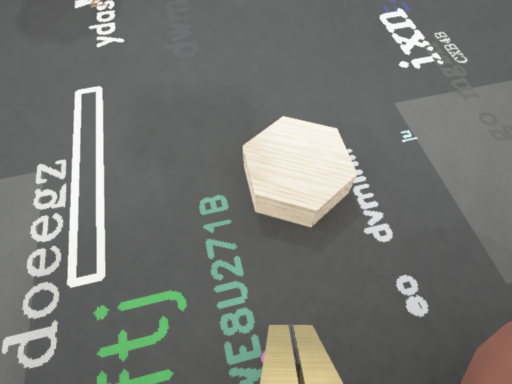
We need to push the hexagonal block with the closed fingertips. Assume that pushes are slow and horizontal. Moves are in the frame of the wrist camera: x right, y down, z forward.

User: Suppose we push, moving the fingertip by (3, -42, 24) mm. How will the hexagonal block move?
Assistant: It slides along with almost no turn.
